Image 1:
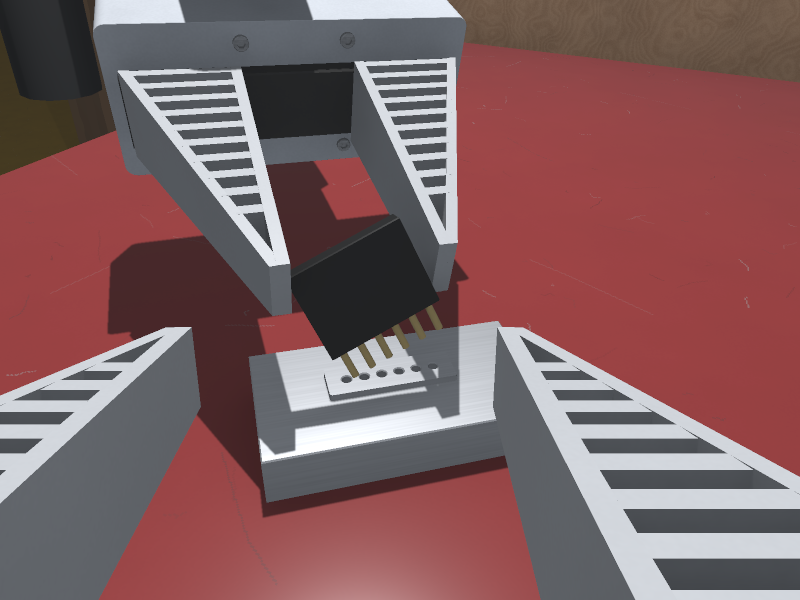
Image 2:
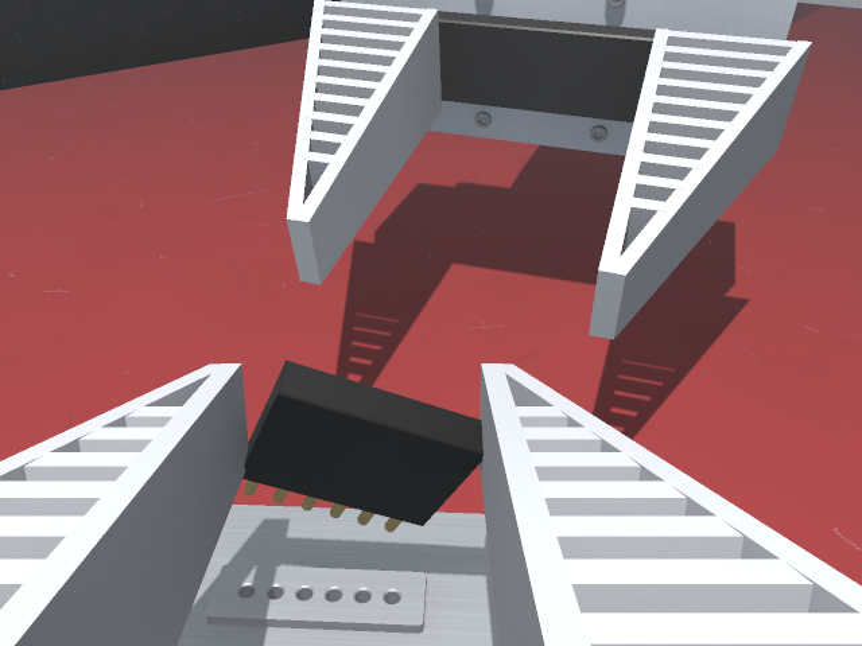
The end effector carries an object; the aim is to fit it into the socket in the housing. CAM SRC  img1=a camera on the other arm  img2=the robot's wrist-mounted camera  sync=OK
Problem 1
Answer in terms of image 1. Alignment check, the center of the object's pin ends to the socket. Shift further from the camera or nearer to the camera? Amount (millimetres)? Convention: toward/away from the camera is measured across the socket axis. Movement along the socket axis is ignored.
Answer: 6.8 mm further
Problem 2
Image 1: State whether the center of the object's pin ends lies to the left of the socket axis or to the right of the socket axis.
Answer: right
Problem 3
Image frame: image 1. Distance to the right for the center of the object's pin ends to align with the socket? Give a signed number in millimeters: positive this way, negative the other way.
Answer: -1.9
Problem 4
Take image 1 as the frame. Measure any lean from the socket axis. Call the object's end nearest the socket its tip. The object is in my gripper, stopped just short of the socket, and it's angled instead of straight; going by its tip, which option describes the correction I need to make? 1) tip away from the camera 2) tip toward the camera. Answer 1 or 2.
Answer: 1
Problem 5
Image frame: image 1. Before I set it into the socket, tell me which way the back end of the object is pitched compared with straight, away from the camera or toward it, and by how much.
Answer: Away from the camera by 9°
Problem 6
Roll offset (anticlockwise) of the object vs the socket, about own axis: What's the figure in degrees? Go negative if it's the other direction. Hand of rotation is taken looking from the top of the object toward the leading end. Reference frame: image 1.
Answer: +3
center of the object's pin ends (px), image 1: [397, 351]
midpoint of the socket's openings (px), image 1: [390, 372]
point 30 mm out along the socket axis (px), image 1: [392, 283]
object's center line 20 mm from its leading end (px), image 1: [363, 288]
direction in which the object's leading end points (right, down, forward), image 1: [0.43, 0.82, 0.37]
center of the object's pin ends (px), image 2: [321, 509]
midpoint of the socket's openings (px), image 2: [318, 593]
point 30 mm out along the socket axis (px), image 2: [306, 460]
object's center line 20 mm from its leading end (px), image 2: [359, 452]
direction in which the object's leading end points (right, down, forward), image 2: [-0.39, 0.61, 0.69]
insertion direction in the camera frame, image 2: [-0.01, 0.86, 0.51]
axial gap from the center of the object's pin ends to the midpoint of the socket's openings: 12.9 mm
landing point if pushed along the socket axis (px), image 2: [325, 562]
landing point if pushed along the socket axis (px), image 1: [396, 388]
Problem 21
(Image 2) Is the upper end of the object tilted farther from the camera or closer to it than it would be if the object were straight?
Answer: closer
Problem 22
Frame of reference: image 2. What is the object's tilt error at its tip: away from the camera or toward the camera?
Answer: The tip is off by 22° away from the camera.
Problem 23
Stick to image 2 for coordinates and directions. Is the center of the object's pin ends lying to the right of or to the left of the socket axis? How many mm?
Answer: 1.7 mm right
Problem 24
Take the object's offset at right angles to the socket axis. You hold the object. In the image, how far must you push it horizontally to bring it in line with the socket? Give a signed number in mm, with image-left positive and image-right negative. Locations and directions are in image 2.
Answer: +1.7 mm
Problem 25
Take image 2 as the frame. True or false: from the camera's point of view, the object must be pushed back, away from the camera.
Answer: False
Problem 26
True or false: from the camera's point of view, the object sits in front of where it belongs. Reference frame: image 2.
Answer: False
